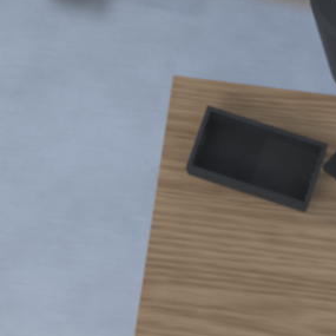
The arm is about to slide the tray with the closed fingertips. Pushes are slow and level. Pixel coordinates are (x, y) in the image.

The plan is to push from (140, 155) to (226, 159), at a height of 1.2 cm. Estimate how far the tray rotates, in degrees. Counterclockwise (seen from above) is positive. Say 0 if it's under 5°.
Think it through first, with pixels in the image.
In the image, it goes mostly right.
The center of mass is at (256, 160).
The push's line passes through the center of mass.
Pushing right, through the center of mass, slides it with almost no turn.
Answer: 0
